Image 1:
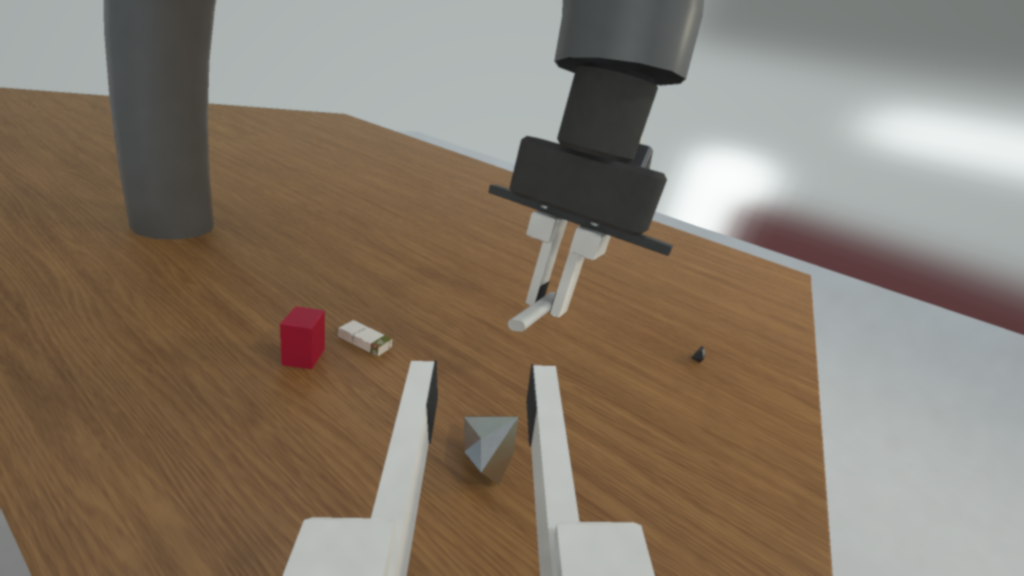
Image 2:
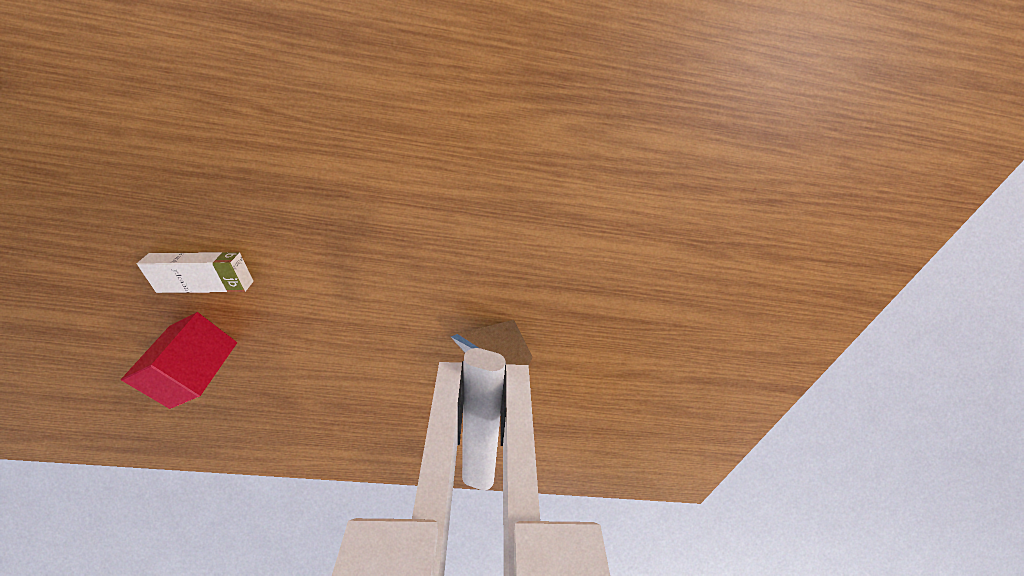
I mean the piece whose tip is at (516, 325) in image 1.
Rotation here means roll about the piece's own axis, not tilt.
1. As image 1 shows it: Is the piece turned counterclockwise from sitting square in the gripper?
Yes
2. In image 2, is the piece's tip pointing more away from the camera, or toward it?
Away
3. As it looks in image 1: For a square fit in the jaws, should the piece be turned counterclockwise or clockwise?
Clockwise
